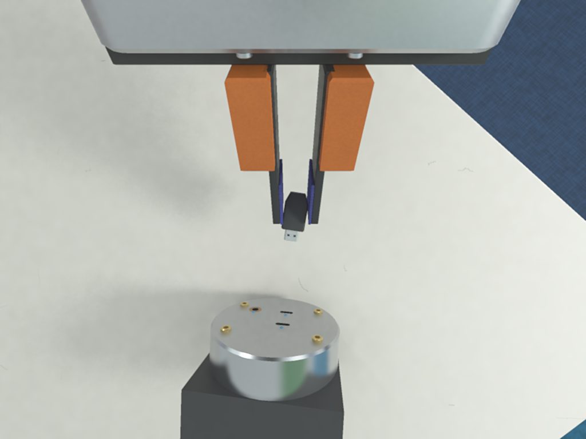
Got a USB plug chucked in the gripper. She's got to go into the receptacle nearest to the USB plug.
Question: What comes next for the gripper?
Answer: Tilt the USB plug's back end 6° left and 10° away from the camera, pivoting on its tip. Twist it 7° clockwise, as seen from its back end. Shift the USB plug 2 mm left. Then guide it straight in.

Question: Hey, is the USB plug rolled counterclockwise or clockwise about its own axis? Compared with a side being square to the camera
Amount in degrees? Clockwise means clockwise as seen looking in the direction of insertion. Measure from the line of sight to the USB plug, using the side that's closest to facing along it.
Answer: Hard to tell from this view: probably between 6° clockwise and 27° counterclockwise. A closer look or another angle would help.
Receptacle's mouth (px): (282, 324)
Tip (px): (290, 240)
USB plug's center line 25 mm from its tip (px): (297, 198)
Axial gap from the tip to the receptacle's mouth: 50 mm
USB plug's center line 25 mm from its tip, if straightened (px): (292, 197)
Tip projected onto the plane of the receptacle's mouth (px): (286, 324)
